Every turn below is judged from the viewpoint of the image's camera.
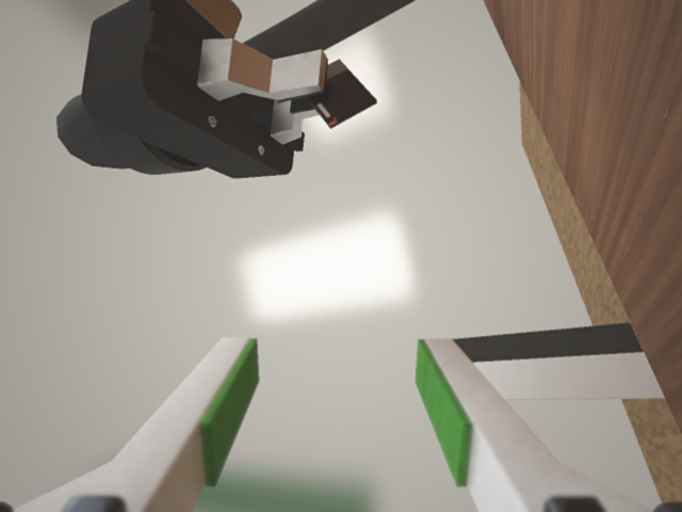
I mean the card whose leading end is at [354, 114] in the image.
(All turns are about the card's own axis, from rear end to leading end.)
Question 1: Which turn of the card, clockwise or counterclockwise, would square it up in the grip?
Counterclockwise
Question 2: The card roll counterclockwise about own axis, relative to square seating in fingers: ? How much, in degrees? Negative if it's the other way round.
-25
